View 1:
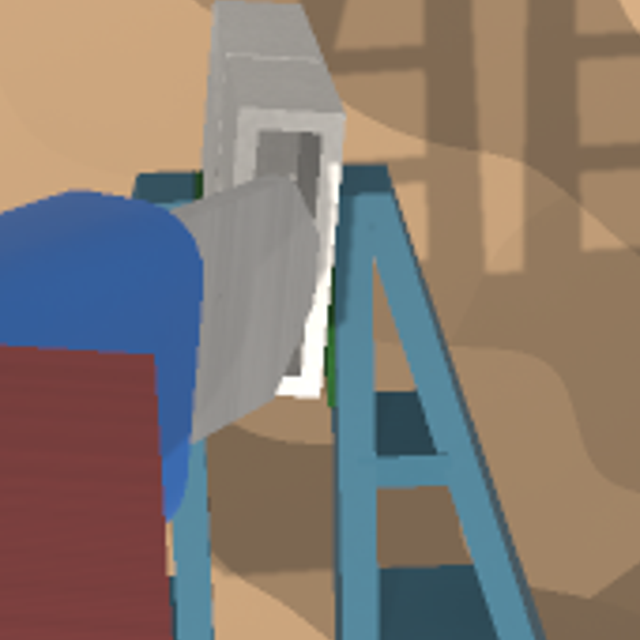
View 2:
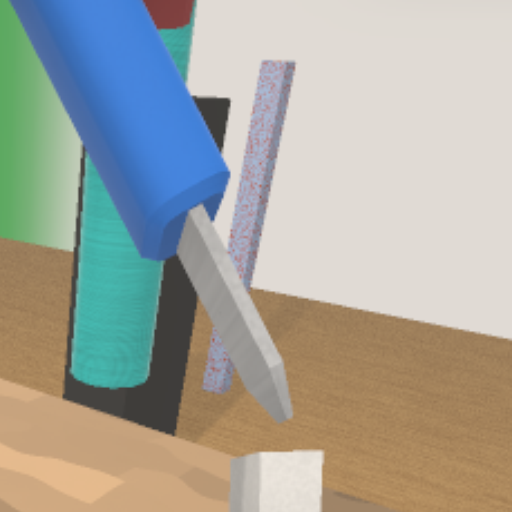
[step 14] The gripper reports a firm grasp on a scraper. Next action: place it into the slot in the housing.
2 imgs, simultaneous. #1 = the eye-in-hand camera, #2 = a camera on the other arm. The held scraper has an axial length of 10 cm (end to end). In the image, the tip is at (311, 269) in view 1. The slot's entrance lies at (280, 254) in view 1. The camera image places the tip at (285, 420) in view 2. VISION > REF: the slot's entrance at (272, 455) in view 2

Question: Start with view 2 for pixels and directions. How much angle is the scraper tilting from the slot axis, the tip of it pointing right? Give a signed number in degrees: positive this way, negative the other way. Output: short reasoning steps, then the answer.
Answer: Tip at (285, 420)
50 mm back along its center line: (143, 141)
If it were straight, that would be at (296, 91)
The difference has a component of 152.0 px left
At about 6.7 px/mm, that's 152.0 / 6.7 = 22.7 mm
Its tail end leans asin(22.7 / 50) = 27° that way, so its tip points right
Final answer: 27
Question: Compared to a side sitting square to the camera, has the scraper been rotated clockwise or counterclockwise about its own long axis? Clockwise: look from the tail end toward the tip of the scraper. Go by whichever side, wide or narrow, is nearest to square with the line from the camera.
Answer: Counterclockwise
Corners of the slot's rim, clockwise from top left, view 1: (258, 129), (322, 133), (301, 376), (238, 372)
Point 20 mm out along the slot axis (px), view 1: (296, 324)
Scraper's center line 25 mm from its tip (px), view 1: (175, 331)
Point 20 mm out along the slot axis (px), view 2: (275, 328)
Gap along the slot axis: 5.6 mm
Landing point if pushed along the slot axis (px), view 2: (284, 455)
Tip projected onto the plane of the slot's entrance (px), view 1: (306, 250)
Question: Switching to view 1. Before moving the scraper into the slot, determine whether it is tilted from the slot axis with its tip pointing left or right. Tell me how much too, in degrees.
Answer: Right, 25°
